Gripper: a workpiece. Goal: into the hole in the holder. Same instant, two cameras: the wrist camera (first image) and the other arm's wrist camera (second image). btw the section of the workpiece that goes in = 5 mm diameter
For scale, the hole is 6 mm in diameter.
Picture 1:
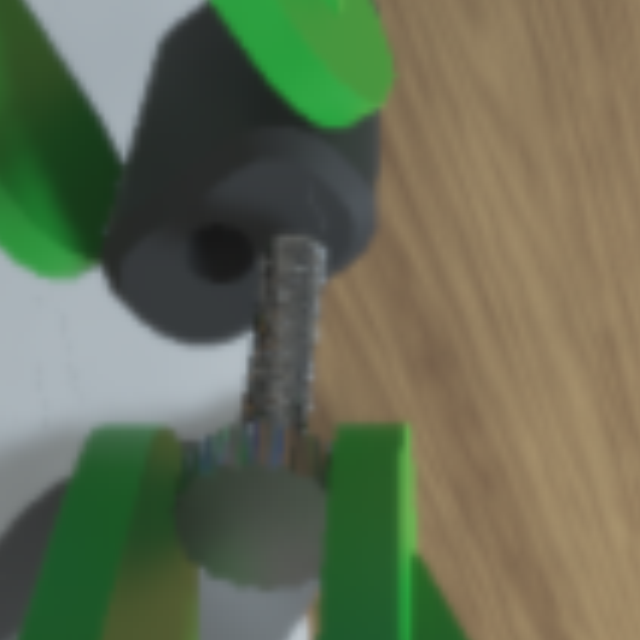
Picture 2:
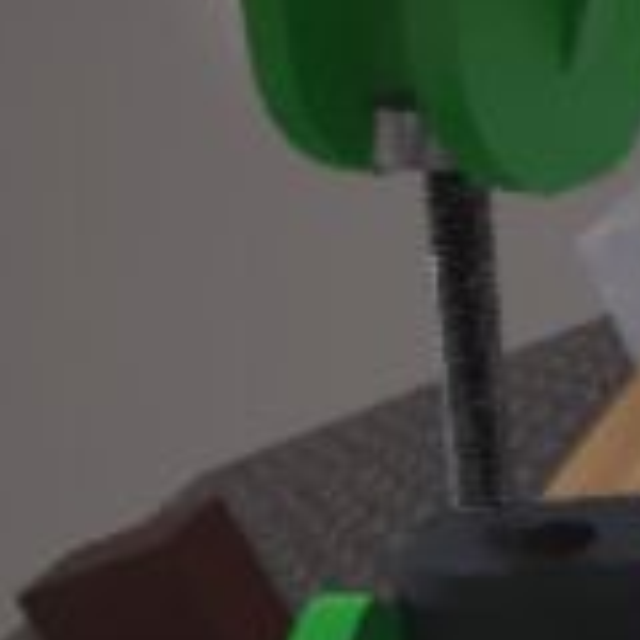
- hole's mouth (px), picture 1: (219, 254)
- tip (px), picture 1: (294, 257)
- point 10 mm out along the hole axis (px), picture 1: (208, 328)
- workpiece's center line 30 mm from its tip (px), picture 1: (262, 515)
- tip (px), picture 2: (485, 501)
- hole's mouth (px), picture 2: (559, 536)
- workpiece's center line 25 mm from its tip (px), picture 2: (457, 183)
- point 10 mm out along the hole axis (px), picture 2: (547, 413)
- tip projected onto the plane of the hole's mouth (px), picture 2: (488, 523)
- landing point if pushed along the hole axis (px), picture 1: (296, 244)
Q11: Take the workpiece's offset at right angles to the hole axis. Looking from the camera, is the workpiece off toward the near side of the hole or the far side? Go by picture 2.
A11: Far side
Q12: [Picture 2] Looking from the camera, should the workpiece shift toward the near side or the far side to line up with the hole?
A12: Near side
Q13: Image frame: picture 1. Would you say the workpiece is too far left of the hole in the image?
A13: No
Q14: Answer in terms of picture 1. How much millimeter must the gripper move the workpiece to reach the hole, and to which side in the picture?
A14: 6 mm to the left
